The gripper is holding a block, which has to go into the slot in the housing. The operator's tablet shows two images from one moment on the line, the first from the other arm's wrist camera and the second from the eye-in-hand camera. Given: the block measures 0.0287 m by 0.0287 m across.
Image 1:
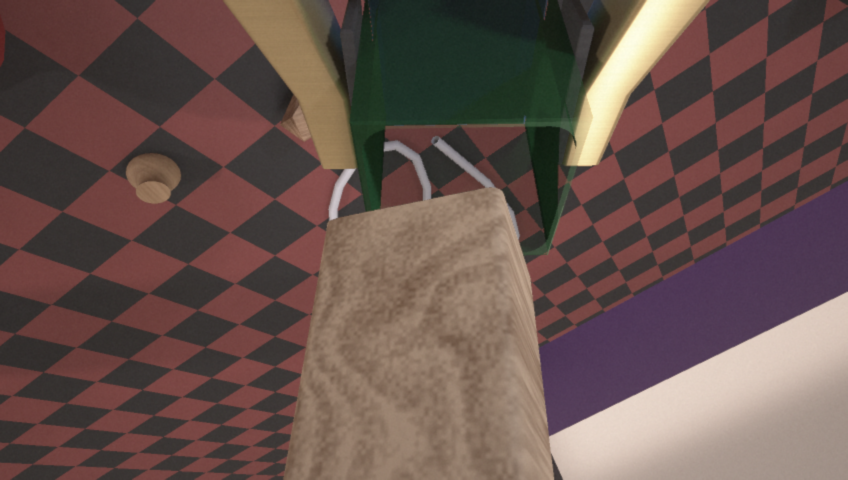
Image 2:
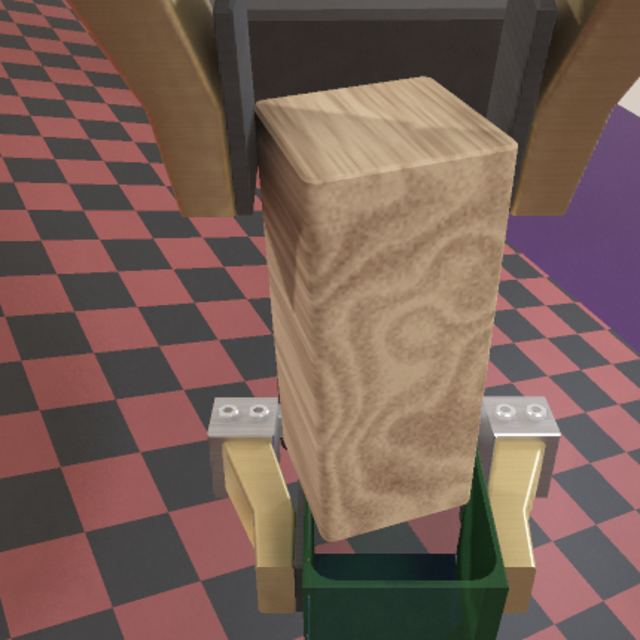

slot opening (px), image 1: (465, 200)
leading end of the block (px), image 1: (435, 252)
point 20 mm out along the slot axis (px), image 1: (471, 294)
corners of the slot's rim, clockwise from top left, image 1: (358, 129), (583, 125), (543, 252), (378, 254)
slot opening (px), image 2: (397, 504)
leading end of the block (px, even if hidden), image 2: (372, 467)
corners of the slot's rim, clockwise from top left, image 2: (311, 441), (471, 441), (501, 580), (309, 580)
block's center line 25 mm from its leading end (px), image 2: (373, 369)
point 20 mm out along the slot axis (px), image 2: (403, 434)
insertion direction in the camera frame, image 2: [0.01, 0.79, 0.62]
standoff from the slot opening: 11.4 mm
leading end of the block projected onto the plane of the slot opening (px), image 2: (370, 505)
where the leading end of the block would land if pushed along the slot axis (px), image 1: (434, 202)

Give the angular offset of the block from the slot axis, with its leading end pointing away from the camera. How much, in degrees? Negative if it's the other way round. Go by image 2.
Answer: 0.3

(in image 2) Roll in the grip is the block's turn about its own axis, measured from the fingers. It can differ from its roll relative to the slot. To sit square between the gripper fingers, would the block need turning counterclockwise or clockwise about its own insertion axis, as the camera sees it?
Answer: Clockwise

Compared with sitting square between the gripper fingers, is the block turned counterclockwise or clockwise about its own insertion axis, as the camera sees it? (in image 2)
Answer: Counterclockwise

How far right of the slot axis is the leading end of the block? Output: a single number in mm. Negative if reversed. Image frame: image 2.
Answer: -5.6

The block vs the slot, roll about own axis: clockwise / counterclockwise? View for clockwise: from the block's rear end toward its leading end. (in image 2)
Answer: counterclockwise

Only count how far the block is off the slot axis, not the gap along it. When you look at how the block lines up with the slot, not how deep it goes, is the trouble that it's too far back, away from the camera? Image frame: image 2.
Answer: No

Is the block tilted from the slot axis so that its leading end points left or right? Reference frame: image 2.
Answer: right

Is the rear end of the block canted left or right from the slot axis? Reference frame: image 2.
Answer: left
